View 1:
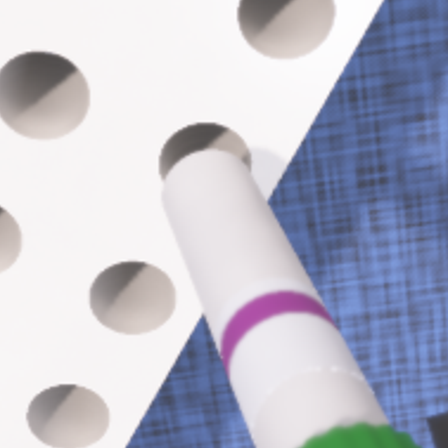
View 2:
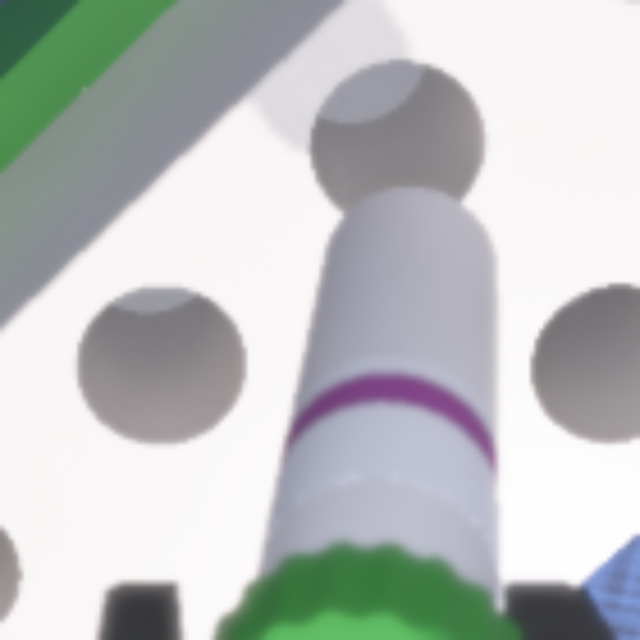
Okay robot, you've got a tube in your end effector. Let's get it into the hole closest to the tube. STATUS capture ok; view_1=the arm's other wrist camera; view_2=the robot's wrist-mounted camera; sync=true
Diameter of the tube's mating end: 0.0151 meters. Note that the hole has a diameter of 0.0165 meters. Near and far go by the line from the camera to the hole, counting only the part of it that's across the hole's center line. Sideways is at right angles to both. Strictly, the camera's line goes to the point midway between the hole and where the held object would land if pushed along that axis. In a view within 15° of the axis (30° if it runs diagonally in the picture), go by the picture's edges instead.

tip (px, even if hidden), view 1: [206, 190]
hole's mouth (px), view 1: [205, 164]
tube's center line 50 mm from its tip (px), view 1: [282, 353]
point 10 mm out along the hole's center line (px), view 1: [207, 191]
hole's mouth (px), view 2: [397, 146]
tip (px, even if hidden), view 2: [410, 268]
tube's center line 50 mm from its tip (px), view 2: [387, 493]
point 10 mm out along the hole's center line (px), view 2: [412, 175]
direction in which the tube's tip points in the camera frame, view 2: [0.15, -0.31, 0.94]
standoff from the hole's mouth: 20.2 mm
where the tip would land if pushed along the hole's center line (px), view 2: [382, 201]
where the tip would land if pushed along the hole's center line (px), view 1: [202, 136]

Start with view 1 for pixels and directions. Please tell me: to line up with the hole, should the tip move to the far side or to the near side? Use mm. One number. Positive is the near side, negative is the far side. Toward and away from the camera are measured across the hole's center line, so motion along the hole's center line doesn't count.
-5.5

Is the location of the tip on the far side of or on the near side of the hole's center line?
near side

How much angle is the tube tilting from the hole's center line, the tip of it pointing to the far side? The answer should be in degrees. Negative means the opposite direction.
2

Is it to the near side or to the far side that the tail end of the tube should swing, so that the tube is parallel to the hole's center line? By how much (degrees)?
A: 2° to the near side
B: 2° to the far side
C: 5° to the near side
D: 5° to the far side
B

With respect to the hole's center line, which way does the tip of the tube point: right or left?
left

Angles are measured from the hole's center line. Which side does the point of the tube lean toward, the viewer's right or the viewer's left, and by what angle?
The viewer's left, 9°

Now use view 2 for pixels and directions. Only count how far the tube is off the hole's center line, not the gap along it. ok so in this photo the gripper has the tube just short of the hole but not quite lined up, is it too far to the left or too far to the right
too far to the left
